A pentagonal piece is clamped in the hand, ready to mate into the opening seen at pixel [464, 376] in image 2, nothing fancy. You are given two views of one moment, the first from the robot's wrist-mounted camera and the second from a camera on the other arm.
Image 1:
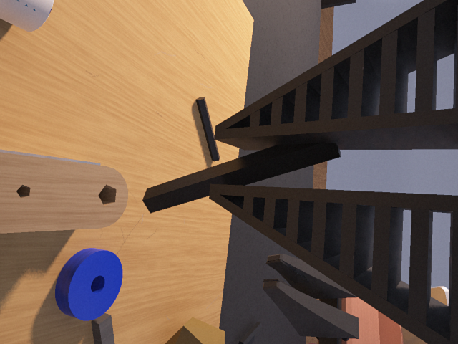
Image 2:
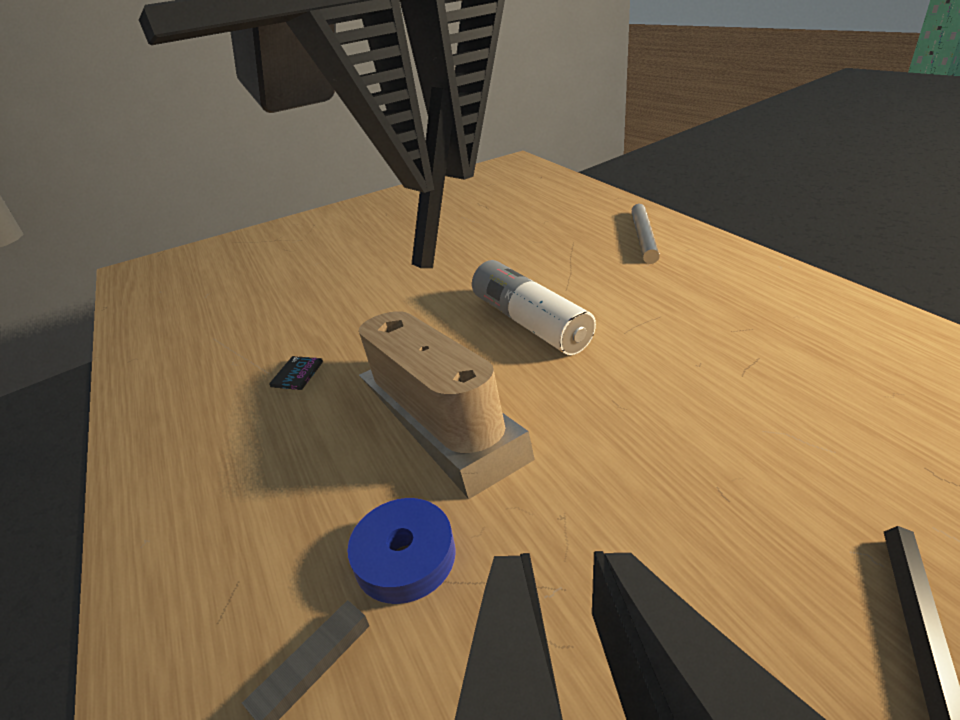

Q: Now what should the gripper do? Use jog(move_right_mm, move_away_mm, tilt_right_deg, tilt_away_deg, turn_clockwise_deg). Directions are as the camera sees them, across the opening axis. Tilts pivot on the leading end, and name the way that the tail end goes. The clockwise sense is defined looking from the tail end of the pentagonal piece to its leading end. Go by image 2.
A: jog(5.1, -11.7, -20, -1, -1)
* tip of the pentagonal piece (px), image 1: (151, 201)
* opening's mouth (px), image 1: (108, 195)
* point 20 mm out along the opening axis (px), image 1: (143, 198)
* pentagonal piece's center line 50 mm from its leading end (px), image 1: (325, 146)
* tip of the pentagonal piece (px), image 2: (422, 265)
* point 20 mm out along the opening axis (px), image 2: (452, 323)
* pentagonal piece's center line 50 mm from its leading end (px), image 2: (443, 98)
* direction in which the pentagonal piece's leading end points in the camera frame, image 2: [-0.16, 0.89, 0.43]
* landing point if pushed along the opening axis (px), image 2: (446, 363)
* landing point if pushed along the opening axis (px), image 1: (76, 193)
